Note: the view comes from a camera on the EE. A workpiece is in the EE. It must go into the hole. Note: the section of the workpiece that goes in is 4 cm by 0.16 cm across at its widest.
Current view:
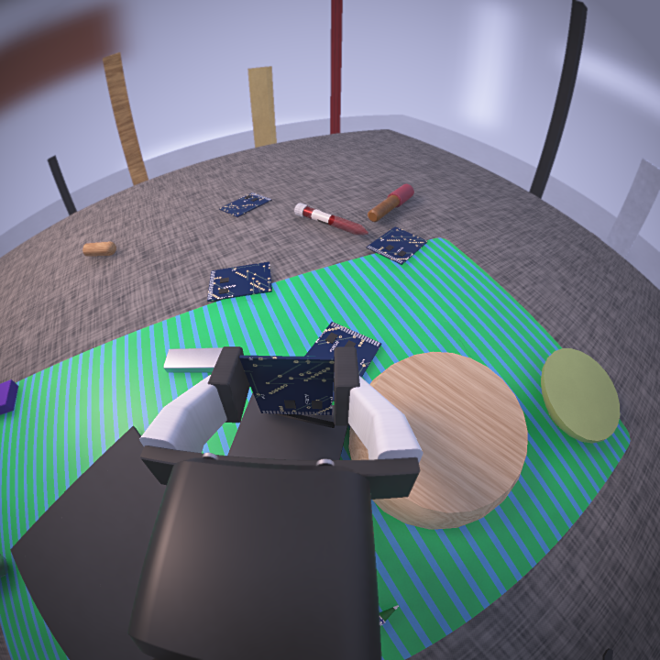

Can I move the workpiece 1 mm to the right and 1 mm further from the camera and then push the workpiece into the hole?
No. That move goes the wrong way. Turn the workpiece 13.2° clockwise, as seen from its top. Move the workpiece 1 mm to the right and 1 mm nearer to the camera. Then guide it straight in.

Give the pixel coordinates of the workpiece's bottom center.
[296, 413]

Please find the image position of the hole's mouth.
[298, 417]

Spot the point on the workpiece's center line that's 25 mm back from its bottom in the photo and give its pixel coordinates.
[292, 392]

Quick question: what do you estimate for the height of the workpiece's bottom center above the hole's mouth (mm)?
2

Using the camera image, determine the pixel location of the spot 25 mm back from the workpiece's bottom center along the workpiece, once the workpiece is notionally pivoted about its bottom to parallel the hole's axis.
[291, 392]

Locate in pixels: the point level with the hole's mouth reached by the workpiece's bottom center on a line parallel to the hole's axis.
[296, 415]

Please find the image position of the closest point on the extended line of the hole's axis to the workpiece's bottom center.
[298, 415]
